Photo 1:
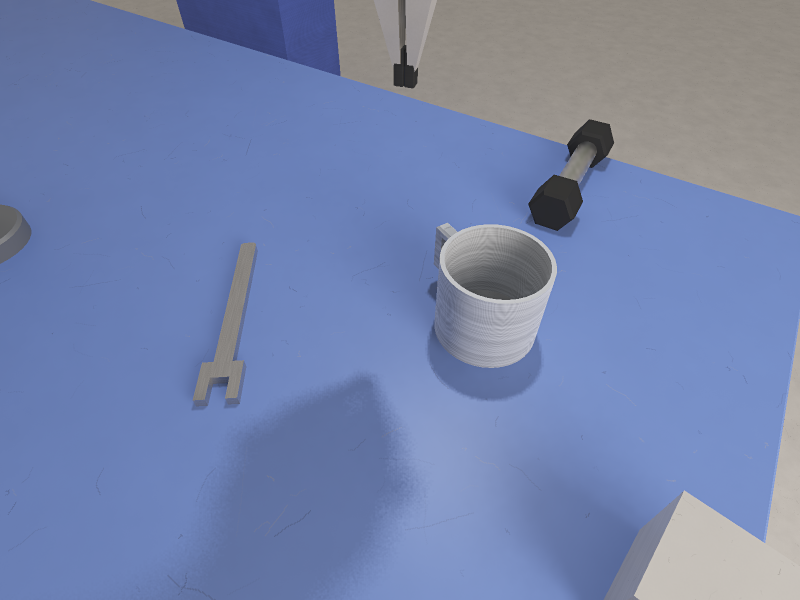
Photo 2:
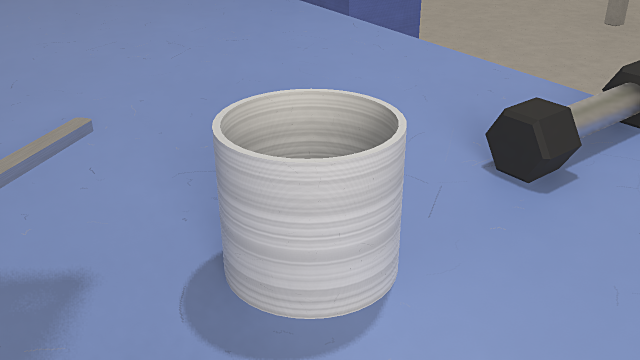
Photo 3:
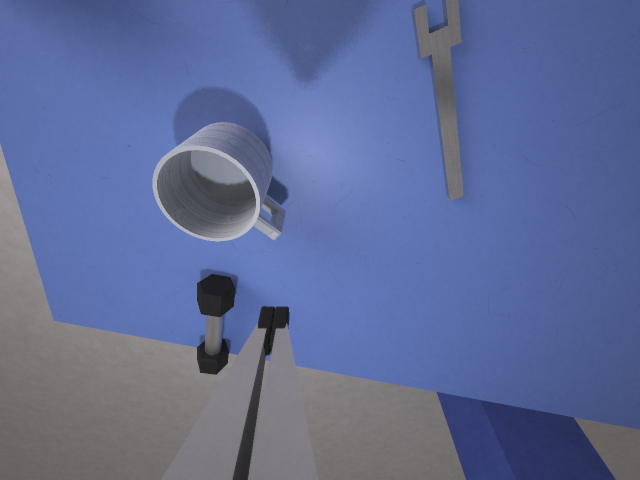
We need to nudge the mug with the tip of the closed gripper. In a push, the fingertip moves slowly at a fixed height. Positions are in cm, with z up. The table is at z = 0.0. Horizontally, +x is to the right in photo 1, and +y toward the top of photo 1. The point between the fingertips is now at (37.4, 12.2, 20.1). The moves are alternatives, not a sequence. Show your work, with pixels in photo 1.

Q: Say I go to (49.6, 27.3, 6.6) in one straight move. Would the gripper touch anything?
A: Path of the gripper's tip: (405, 84) to (524, 155)
Height above the table: 20.1 cm to 6.6 cm
Nothing is in the way.
Answer: No.

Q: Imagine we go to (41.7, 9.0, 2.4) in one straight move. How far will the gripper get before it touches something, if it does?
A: Path of the gripper's tip: (405, 84) to (457, 320)
Height above the table: 20.1 cm to 2.4 cm
After 13.0 cm, a finger hits the mug at (439, 262).
Answer: About 13.0 cm

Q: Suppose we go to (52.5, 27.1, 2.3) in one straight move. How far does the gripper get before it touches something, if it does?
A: Path of the gripper's tip: (405, 84) to (543, 192)
Height above the table: 20.1 cm to 2.3 cm
After 25.4 cm, a finger hits the dumbbell at (543, 189).
Answer: About 25.4 cm

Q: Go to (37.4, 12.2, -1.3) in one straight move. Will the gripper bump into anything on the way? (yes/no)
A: Path of the gripper's tip: (405, 84) to (403, 319)
Height above the table: 20.1 cm to -1.3 cm
After 20.2 cm, a finger hits the table at (396, 312).
Answer: yes

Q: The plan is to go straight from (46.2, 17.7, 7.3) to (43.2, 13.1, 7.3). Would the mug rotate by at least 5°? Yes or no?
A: Center of mass: (485, 297)
Path: (505, 206) to (476, 241)
Looking along the push, its line passes 2.0 cm right of the center of mass.
Pushing on the right turns it counterclockwise.
Answer: Yes

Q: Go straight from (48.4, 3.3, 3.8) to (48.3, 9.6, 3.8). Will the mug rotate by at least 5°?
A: Center of mass: (485, 297)
Path: (559, 369) to (540, 304)
Looking along the push, its line passes 4.2 cm right of the center of mass.
Pushing on the right turns it counterclockwise.
Answer: Yes

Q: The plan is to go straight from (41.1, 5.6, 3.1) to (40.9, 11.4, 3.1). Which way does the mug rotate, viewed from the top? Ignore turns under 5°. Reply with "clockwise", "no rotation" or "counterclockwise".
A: Center of mass: (485, 297)
Path: (453, 348) to (446, 293)
Looking along the push, its line passes 3.2 cm left of the center of mass.
Pushing on the left turns it clockwise.
Answer: clockwise

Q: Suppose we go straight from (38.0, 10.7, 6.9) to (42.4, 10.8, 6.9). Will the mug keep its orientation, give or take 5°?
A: Center of mass: (485, 297)
Path: (412, 265) to (469, 265)
Looking along the push, its line passes 0.1 cm right of the center of mass.
That leaves almost no lever to turn it.
Answer: Yes
